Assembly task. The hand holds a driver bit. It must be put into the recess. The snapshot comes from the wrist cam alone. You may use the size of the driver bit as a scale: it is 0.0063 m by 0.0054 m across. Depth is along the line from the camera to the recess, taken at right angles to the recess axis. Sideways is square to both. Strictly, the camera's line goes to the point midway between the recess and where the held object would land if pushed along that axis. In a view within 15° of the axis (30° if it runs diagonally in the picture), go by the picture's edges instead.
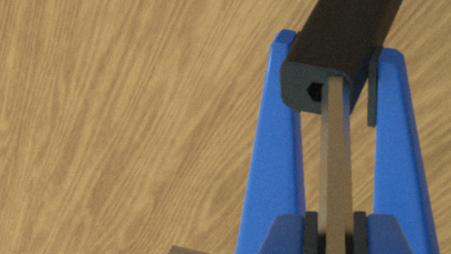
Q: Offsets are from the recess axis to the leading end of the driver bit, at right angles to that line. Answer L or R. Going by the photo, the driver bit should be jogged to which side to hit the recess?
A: L

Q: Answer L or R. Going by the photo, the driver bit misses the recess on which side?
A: R

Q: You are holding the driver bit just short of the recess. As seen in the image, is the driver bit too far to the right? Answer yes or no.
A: Yes

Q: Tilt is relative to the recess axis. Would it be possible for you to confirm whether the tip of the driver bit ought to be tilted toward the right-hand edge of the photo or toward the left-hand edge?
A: It ought to be tilted toward the right-hand edge.

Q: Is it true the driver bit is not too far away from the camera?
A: Yes

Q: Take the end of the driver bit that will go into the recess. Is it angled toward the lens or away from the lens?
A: Away from the lens

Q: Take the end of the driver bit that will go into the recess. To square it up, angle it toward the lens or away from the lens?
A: Toward the lens
